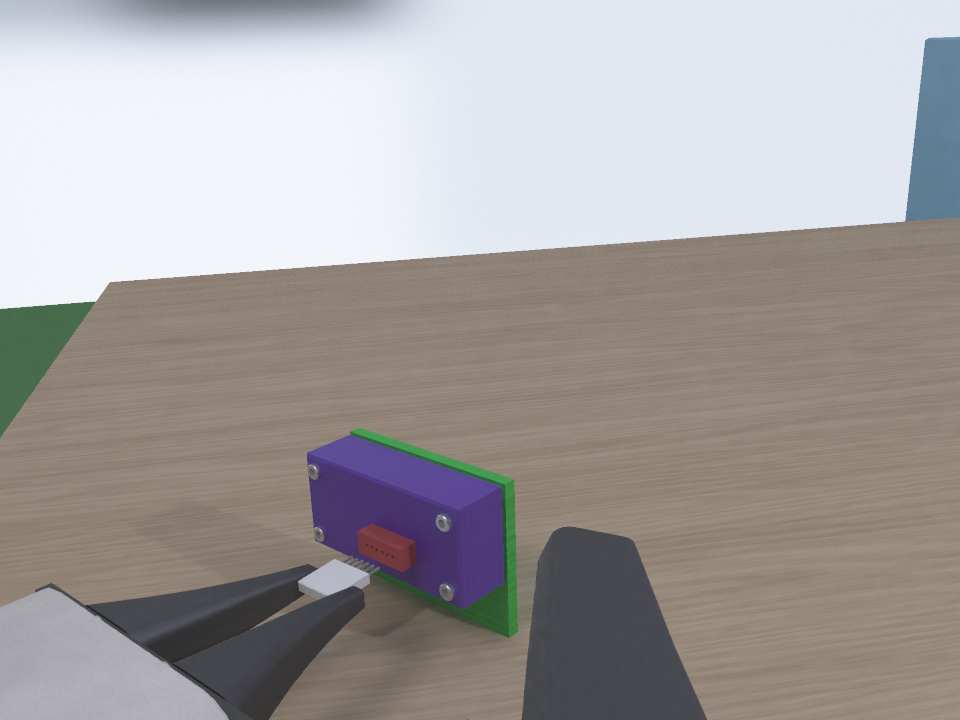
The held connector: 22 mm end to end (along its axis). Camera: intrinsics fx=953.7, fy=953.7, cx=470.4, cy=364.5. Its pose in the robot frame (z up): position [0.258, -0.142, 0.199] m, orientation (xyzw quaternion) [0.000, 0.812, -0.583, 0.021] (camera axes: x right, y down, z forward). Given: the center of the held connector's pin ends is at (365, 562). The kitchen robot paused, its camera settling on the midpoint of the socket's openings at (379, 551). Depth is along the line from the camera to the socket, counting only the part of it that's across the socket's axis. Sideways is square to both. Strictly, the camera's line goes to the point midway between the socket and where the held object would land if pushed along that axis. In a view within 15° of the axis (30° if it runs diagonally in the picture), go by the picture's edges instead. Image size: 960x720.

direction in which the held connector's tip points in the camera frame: [0.64, -0.30, 0.71]
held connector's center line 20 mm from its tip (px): (320, 590)

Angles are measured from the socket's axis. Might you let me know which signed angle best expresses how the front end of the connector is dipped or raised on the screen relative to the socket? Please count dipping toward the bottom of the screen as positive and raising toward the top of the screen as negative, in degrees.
-3°

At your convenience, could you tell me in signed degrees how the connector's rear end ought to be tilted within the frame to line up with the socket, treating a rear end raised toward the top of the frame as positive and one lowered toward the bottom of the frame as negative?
+3°

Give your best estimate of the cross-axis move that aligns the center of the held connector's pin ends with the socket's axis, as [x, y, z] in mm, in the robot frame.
[0.8, -0.6, 0.4]

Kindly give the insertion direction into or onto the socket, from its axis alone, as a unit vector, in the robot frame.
[-0.64, -0.77, 0.00]

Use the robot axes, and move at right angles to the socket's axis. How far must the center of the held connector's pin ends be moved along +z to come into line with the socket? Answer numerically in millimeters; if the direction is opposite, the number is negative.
+0.4

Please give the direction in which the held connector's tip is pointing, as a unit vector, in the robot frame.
[-0.62, -0.79, 0.04]
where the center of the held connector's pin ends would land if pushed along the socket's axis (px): (381, 553)
